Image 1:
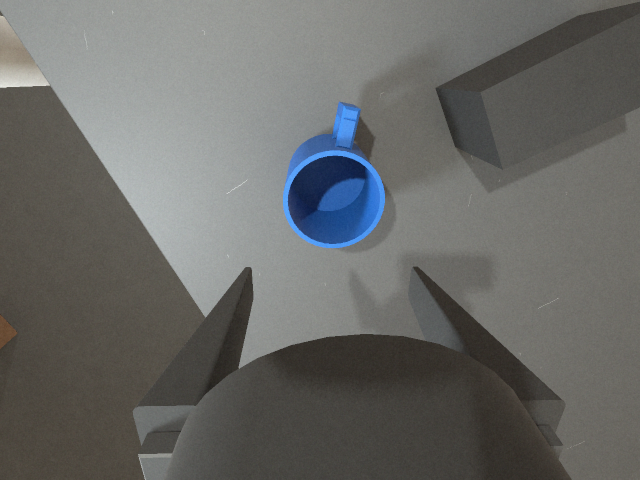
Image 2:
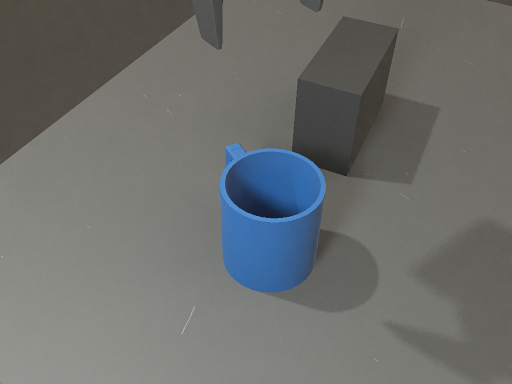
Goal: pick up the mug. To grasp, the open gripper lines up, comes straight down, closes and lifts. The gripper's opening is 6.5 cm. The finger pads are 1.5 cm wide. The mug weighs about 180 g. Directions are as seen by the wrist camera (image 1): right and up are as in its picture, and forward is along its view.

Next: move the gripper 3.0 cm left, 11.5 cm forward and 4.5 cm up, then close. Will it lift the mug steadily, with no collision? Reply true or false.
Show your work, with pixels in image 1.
Open fingertips: [239, 202] and [329, 202]
Their height above the table: 7.3 cm
Way in: clear.
The fingers overlap it by 0.5 cm from their tips.
Width at the pads: 0.3 cm
Once gripped, the pads press on it head-on.
Weight: about 180 g
Center of mass: [332, 177], 3.7 cm horizontally from the middle of where it's gripped
The pads can hold that.
Answer: true

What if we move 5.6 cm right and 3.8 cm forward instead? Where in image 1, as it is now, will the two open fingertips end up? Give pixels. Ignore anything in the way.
[375, 273] and [500, 273]

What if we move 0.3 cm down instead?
[252, 289] and [409, 288]
